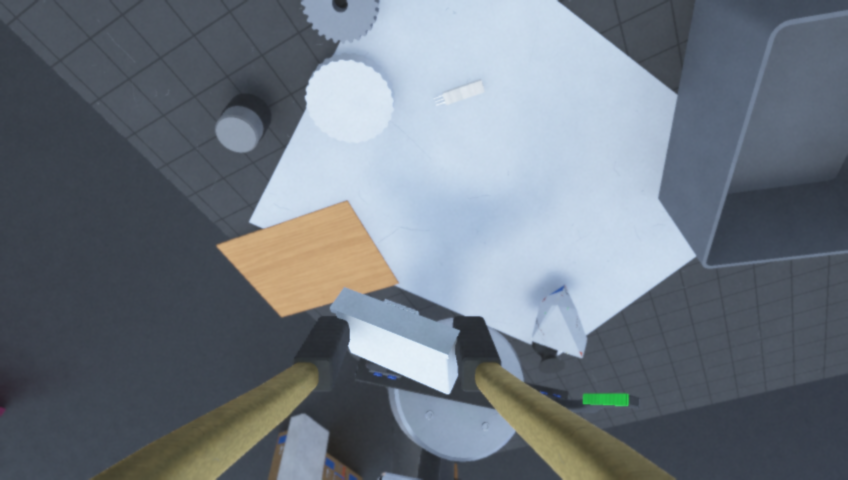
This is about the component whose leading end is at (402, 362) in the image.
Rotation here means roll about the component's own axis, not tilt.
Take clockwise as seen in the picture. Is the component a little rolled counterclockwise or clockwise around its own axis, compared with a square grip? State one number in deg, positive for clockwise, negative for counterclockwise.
26

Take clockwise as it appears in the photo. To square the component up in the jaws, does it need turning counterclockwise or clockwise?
counterclockwise

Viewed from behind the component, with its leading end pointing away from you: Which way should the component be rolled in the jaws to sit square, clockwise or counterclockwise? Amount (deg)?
26 deg counterclockwise
